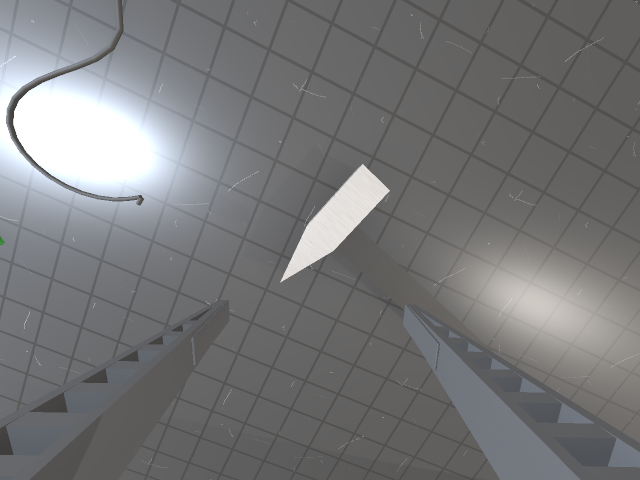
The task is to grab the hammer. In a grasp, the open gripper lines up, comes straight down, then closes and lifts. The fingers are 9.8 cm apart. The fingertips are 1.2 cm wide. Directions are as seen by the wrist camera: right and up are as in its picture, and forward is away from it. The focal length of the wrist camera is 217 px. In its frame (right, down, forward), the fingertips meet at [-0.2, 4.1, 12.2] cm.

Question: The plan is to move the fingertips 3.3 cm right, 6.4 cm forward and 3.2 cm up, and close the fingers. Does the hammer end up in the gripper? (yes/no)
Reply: no

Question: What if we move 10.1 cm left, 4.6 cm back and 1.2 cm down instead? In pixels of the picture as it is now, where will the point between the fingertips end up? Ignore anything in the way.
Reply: [26, 389]

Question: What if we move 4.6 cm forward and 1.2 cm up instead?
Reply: [317, 277]
